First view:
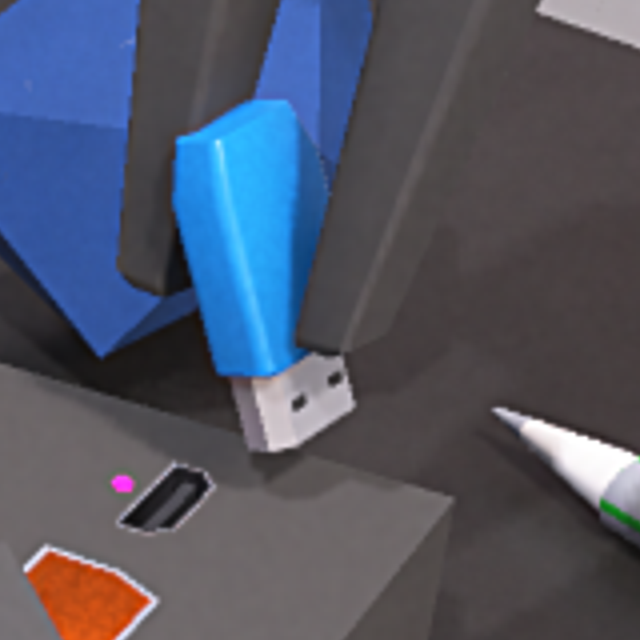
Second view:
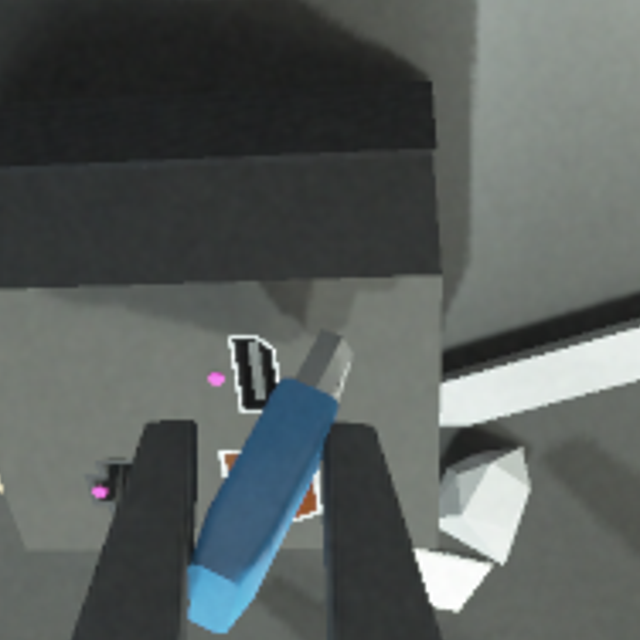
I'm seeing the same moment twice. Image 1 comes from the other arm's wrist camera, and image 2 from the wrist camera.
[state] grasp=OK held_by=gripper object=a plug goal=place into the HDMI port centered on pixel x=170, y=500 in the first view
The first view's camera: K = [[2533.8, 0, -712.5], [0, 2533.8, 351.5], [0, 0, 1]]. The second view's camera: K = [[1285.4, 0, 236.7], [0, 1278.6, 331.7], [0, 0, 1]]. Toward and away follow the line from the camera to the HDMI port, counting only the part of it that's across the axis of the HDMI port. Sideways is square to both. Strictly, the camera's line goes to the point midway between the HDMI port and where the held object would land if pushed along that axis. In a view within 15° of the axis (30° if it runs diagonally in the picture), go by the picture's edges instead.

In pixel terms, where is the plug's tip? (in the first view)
(308, 426)
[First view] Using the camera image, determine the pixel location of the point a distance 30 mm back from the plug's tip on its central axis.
(242, 162)
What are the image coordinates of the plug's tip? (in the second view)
(329, 369)
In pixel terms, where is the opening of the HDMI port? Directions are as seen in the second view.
(256, 375)
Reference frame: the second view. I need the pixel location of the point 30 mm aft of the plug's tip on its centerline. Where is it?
(226, 565)
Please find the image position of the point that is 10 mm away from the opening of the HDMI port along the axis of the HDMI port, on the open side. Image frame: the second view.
(252, 434)
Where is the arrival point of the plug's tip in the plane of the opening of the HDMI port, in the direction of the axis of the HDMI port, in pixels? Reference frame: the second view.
(329, 322)
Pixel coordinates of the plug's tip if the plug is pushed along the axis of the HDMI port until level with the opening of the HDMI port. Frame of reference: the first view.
(298, 490)
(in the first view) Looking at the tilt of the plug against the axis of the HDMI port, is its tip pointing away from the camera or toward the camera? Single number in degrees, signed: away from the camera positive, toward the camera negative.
-7
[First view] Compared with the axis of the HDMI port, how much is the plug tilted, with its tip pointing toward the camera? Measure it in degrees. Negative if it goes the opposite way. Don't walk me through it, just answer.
7
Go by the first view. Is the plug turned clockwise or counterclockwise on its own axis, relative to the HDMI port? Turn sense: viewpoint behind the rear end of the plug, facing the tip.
Clockwise
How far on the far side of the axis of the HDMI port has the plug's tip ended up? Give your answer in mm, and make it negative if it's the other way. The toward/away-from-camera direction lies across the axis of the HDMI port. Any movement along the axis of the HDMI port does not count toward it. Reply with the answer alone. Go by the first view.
6.0
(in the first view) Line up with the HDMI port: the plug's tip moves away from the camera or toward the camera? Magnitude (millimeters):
Toward, 6.0 mm
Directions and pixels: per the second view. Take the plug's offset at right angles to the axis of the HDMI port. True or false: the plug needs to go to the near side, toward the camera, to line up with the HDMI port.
False
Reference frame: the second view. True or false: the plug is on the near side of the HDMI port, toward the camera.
True
